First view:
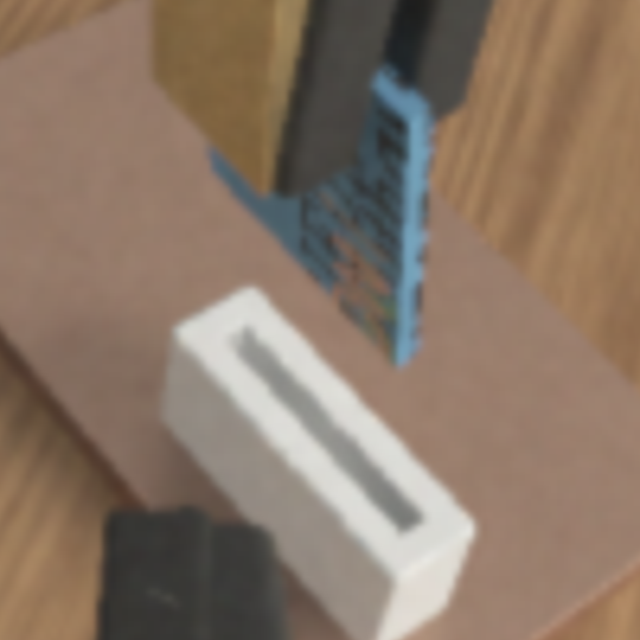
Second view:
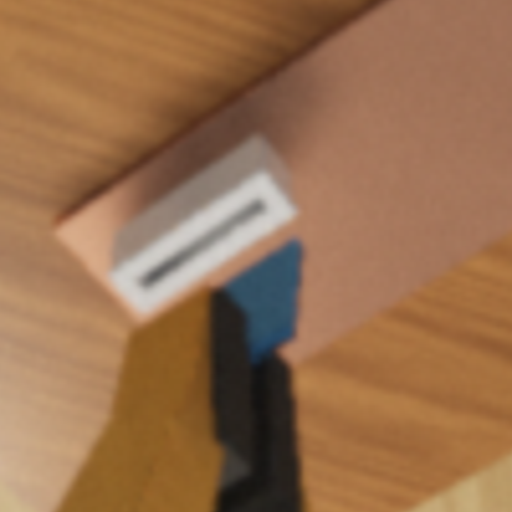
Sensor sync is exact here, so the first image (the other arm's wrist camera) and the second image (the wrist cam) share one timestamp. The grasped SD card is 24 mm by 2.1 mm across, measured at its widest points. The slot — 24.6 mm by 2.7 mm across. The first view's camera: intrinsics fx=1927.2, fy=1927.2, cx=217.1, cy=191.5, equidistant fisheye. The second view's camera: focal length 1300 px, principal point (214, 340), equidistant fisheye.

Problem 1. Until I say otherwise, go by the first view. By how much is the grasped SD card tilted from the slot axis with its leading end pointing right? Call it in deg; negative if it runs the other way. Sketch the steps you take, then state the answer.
Leading end at (311, 260)
10 mm back along its center line: (309, 190)
If it were straight, that would be at (327, 179)
The difference has a component of 15.2 px left
At about 13.13 px/mm, that's 15.2 / 13.13 = 1.2 mm
Its tail end leans asin(1.2 / 10) = 7° that way, so its leading end points right
So: +7
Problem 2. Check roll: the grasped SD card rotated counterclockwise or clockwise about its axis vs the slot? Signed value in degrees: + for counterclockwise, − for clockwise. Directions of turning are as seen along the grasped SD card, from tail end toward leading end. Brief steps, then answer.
Across its leading end, its midline runs from (300, 267) to (321, 253)
Matched to the slot, that would run from (300, 267) to (321, 253)
So it's rolled about 0°
So: 0
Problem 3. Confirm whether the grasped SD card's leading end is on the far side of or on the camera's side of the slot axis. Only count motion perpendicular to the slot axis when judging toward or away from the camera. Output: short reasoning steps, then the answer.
The first view: leading end at (311, 260), slot at (320, 424)
The second view: leading end at (233, 283), slot at (201, 244)
Let g be the gap along the axis, d the offset away from the first view's camera, and s the offset to the right in the first view
s ≈ -3.8 mm
In the first view it looks 12.6 mm out along the axis: 0.57 g + 0.82 d + 0.02 s = 12.6
In the second view it looks 4.5 mm across the axis (right is positive): 0.97 d - 0.24 s = 4.5
Solving: g = 16.9 mm, d = 3.7 mm
So: far side
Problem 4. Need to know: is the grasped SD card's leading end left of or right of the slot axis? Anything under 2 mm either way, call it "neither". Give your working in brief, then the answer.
Leading end at (311, 260), slot at (320, 424)
Gap along the axis ≈ 16.8 mm
Pushed straight in, it lands at (285, 381)
Its miss has a component of 43.5 px left
Scale that way ≈ 11.56 px/mm
Offset = 43.5 / 11.56 = 3.8 mm
So: left
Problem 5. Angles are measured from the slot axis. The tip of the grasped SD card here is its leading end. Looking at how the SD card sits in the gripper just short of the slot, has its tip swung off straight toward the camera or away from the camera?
Its tip has swung 8° away from the camera.
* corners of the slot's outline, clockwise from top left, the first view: (221, 336), (245, 322), (424, 517), (401, 533)
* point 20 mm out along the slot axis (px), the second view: (202, 311)
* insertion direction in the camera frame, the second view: [-0.02, -0.55, 0.83]
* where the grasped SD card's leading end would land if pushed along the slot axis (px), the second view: (229, 228)
